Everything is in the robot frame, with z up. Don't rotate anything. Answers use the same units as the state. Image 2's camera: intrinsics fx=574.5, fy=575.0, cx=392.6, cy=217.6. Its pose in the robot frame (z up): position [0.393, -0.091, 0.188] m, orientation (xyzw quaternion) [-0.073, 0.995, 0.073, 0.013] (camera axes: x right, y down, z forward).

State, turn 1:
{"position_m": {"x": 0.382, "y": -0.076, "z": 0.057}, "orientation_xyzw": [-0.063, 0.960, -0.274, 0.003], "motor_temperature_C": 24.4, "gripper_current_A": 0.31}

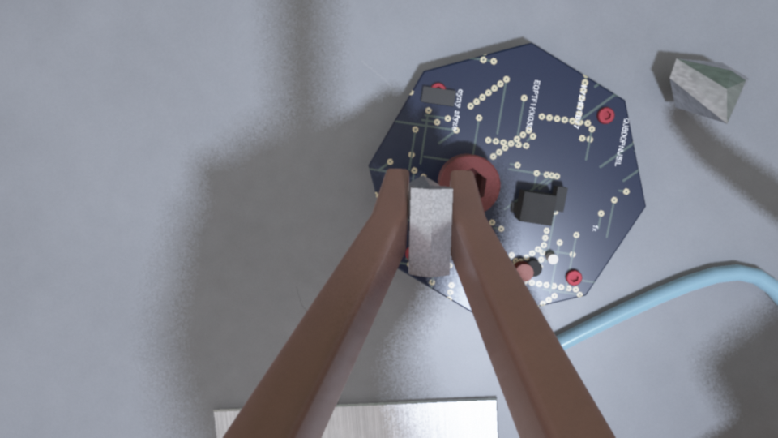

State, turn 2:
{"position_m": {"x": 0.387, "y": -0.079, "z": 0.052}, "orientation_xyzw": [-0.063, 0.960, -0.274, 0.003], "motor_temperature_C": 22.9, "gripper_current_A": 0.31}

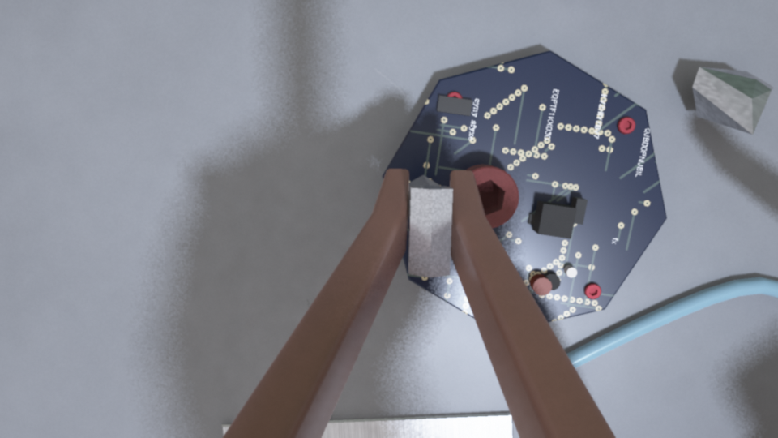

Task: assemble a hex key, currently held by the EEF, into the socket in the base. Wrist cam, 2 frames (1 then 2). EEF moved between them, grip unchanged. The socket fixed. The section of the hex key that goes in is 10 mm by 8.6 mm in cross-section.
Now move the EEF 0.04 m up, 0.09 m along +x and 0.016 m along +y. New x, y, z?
{"x": 0.477, "y": -0.063, "z": 0.092}
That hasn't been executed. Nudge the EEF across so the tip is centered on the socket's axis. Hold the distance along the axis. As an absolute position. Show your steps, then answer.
Now at {"x": 0.387, "y": -0.079, "z": 0.052}
Move by {"x": -0.019, "y": -0.001, "z": 0.000}
x: 0.387 - 0.019 = 0.368
y: -0.079 - 0.001 = -0.080
z: 0.052 + 0.000 = 0.052
=> {"x": 0.368, "y": -0.080, "z": 0.052}
